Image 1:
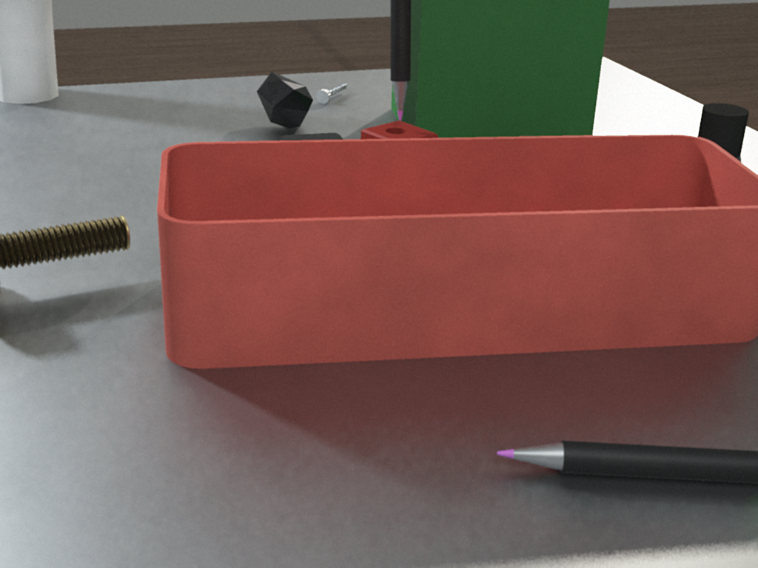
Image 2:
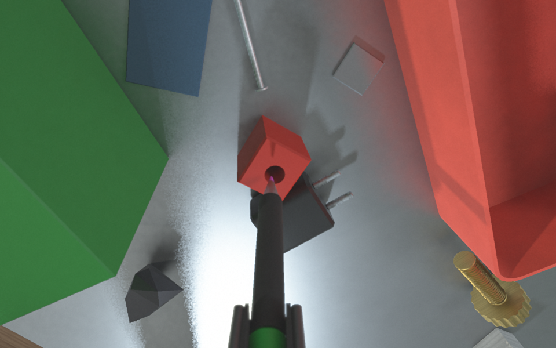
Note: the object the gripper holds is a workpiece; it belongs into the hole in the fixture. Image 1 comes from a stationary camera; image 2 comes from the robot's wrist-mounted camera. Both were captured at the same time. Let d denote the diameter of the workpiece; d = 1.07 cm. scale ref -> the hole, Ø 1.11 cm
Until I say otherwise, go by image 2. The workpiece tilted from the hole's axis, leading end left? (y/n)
No
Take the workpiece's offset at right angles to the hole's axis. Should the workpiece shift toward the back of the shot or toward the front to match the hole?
Toward the back
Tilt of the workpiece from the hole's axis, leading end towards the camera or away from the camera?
Towards
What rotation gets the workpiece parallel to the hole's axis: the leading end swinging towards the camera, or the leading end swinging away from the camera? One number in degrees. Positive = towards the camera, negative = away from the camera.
-3
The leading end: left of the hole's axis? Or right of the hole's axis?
Left
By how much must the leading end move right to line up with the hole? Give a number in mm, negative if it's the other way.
2.0
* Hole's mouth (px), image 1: [395, 130]
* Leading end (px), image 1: [400, 120]
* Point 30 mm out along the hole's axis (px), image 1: [398, 75]
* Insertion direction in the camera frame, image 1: [-0.03, 0.90, 0.43]
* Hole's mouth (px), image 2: [274, 174]
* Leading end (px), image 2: [271, 177]
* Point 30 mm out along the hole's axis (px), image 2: [281, 206]
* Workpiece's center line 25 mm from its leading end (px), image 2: [270, 206]
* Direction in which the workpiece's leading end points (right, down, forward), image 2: [0.00, -0.52, 0.85]
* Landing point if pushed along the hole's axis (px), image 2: [270, 172]
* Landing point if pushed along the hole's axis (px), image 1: [399, 129]
